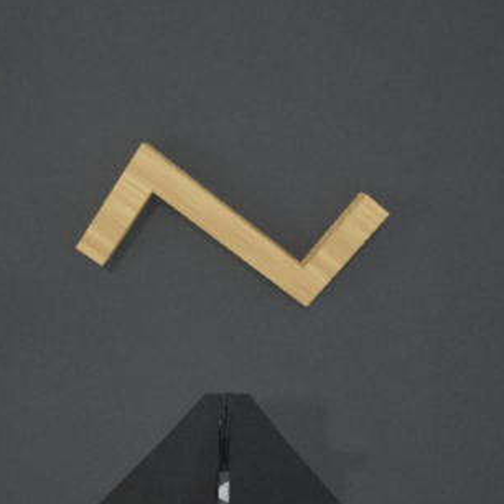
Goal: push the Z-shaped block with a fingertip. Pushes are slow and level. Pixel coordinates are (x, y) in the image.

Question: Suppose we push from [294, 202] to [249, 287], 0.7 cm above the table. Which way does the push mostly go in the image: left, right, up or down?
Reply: down

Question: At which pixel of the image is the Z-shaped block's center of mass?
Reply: [230, 228]

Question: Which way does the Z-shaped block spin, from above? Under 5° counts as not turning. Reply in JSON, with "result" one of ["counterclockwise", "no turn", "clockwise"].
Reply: {"result": "clockwise"}
